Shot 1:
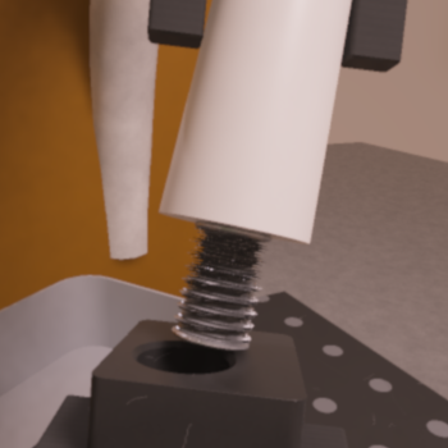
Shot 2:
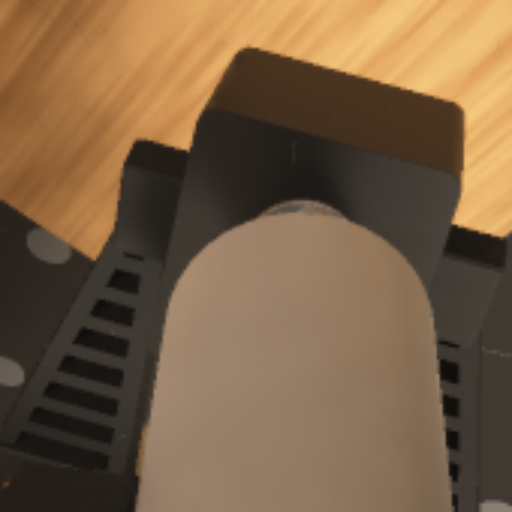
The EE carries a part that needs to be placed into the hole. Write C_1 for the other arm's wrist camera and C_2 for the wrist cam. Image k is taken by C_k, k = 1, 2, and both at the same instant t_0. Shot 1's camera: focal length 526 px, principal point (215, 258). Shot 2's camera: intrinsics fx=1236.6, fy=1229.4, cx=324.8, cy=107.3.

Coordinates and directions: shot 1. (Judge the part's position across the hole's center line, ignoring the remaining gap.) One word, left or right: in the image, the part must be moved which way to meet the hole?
left
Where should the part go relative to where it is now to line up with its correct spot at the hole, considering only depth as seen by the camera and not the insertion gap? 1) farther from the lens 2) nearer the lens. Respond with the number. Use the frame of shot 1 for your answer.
2
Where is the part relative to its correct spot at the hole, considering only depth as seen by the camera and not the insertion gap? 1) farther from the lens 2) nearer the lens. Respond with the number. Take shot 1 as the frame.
1
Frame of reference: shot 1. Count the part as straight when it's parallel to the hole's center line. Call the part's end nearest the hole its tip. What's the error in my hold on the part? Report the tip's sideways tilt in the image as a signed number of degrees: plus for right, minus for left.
-7°
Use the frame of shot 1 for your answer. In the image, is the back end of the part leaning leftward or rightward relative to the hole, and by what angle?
Rightward, 7°
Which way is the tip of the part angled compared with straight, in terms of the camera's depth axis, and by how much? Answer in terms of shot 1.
Toward the camera, 6°
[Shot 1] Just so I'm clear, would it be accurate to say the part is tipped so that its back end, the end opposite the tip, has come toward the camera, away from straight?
No
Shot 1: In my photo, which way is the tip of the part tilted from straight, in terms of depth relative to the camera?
Toward the camera
